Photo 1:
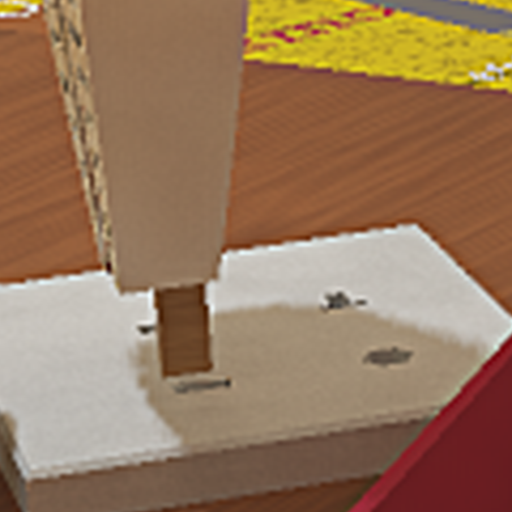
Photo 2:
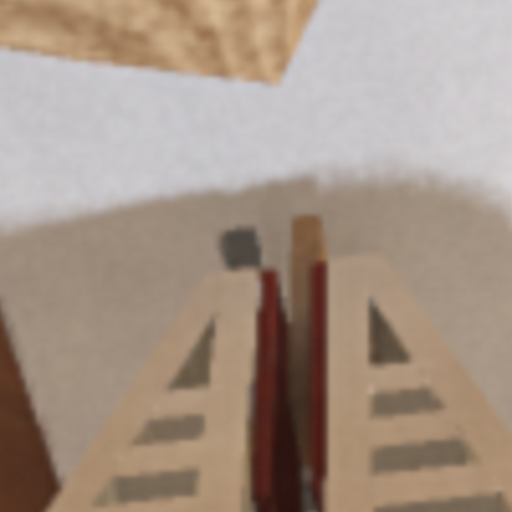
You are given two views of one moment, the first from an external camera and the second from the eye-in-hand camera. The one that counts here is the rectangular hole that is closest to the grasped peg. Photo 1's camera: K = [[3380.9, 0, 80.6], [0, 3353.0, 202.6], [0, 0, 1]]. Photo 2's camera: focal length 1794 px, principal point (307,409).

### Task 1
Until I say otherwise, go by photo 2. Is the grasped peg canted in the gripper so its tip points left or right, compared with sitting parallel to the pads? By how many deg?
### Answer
Unclear from this view: somewhere between 18° left and 33° right. I'd look again from closer, or from another side.
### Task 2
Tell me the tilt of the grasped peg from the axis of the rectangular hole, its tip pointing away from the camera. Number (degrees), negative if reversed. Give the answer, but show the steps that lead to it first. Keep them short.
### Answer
Tip at (311,249)
10 mm back along its center line: (312,315)
If it were straight, that would be at (316,314)
The difference has a component of 0.5 px away from the camera
At about 9.25 px/mm, that's 0.5 / 9.25 = 0.1 mm
Its tail end leans asin(0.1 / 10) = 1° that way, so its tip points toward the camera
Answer: -1
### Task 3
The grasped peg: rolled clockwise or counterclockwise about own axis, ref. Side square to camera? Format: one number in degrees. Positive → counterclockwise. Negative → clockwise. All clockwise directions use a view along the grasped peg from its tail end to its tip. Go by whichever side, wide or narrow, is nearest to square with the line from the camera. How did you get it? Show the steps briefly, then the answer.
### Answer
Across its tip, its midline runs from (297,251) to (326,247)
Square to the camera, that would run from (297,249) to (326,249)
So it's rolled about 8° counterclockwise
Answer: 8
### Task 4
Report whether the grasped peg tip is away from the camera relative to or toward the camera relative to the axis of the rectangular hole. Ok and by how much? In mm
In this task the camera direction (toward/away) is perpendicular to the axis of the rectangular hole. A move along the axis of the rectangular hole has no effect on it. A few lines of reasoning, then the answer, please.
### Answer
Photo 2: tip at (311,249), rectangular hole at (245,268)
Photo 1: tip at (186,371), rectangular hole at (203,385)
Let g be the gap along the axis, d the offset away from photo 2's camera, and s the offset to the right in photo 2
s ≈ 6.2 mm
In photo 2 it looks -1.6 mm out along the axis: 0.57 g + 0.82 d - 0.03 s = -1.6
In photo 1 it looks 2.3 mm out along the axis: 0.94 g + 0.02 d + 0.35 s = 2.3
Solving: g = 0.2 mm, d = -1.8 mm
Answer: Toward, 1.8 mm
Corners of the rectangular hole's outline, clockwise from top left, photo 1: (172,385), (227,377), (233,384), (178,393)
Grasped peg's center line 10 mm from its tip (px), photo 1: (181,309)
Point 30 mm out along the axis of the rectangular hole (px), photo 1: (186,192)
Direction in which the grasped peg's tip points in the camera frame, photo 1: [0.08, 0.94, 0.33]
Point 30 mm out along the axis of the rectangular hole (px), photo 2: (250,486)
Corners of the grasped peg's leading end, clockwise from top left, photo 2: (290,217), (320,213), (332,280), (303,284)
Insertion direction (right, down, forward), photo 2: [-0.04, -0.63, 0.77]
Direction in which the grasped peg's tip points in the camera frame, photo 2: [0.00, -0.64, 0.77]
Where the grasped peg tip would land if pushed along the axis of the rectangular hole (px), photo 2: (311,248)
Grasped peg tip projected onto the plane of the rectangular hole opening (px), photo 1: (186,372)
